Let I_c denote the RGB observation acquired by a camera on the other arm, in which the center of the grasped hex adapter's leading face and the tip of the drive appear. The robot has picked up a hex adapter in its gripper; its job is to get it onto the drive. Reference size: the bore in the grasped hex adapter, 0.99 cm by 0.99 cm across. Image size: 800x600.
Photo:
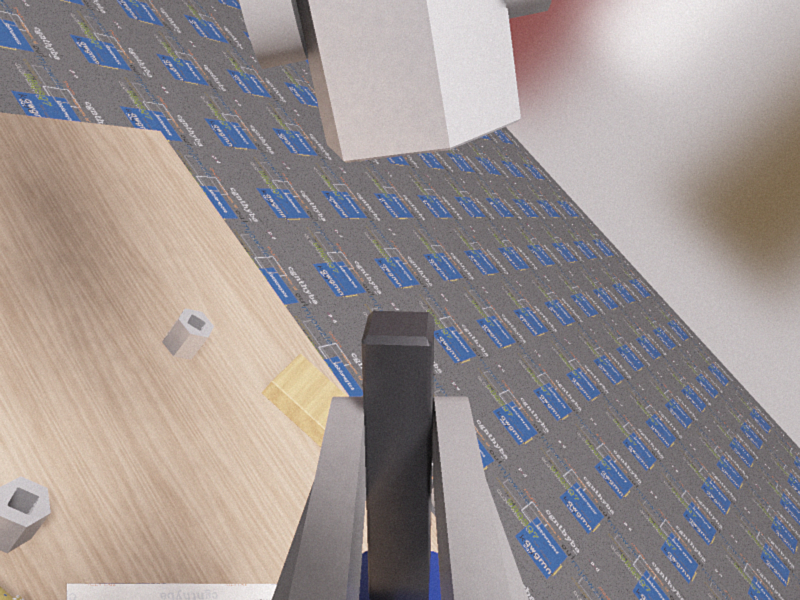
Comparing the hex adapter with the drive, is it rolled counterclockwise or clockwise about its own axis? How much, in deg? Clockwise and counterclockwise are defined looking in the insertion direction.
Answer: counterclockwise, 18 degrees

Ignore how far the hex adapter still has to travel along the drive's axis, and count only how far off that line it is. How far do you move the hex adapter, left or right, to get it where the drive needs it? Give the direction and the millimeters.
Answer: 2.6 mm left

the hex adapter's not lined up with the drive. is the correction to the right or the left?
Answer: to the left

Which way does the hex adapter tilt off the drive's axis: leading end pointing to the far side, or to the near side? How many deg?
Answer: near side, 1 degree

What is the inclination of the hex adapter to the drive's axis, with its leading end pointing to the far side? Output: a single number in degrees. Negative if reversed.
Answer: -1

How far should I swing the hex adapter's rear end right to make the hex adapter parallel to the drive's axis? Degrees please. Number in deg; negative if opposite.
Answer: 10

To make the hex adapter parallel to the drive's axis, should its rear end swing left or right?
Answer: right

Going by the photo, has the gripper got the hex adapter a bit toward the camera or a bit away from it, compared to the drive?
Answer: A bit toward the camera, 5.3 mm.

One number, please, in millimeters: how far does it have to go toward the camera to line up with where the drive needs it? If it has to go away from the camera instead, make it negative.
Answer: -5.3 mm
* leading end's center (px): (420, 134)
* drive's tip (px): (399, 323)
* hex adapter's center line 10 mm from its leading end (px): (404, 45)
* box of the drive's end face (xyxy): [366, 310, 429, 337]
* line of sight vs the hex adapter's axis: 79 degrees
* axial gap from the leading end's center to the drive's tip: 0.0268 m
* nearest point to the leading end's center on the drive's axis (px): (397, 125)
